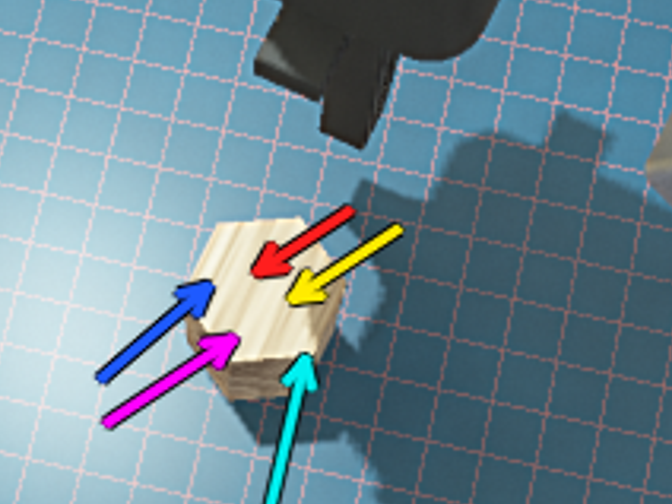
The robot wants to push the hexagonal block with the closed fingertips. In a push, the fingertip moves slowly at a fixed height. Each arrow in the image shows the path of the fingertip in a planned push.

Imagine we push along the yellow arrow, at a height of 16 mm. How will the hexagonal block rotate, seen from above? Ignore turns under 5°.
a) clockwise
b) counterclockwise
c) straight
c
